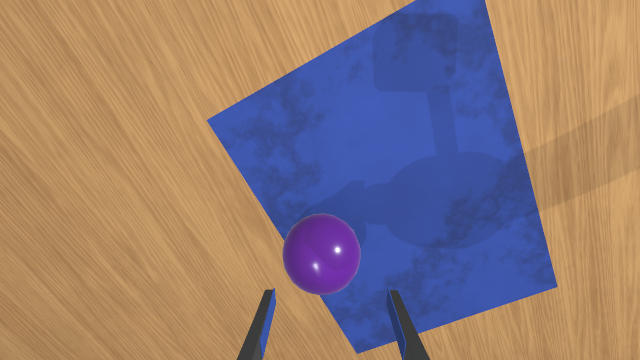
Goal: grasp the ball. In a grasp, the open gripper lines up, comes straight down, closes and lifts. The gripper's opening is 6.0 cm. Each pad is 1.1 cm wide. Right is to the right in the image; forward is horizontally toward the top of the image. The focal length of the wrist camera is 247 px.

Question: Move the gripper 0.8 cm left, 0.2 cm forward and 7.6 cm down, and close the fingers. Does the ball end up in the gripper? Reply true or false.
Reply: false

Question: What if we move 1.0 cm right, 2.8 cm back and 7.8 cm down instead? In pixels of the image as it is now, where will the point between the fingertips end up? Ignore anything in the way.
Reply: [339, 252]

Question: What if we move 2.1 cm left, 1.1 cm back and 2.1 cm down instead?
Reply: [297, 284]
